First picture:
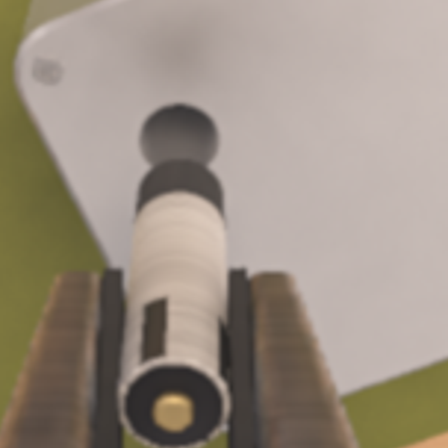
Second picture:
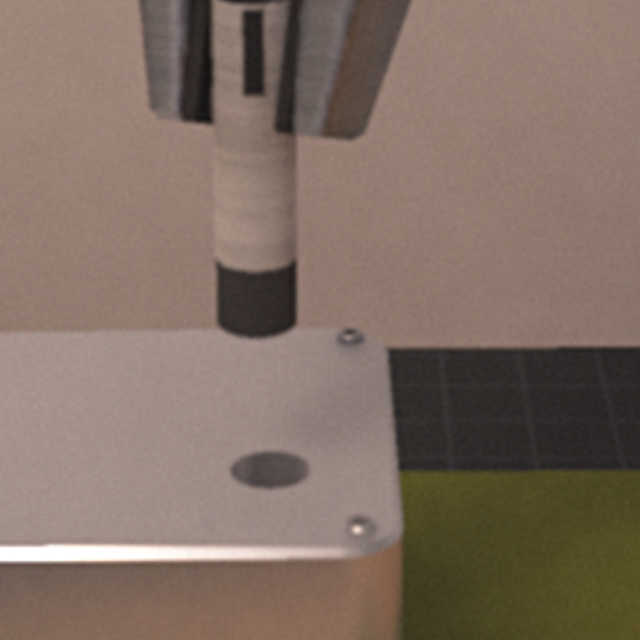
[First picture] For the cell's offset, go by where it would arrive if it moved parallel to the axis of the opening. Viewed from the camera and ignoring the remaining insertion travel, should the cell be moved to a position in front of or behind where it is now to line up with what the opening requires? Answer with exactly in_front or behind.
behind
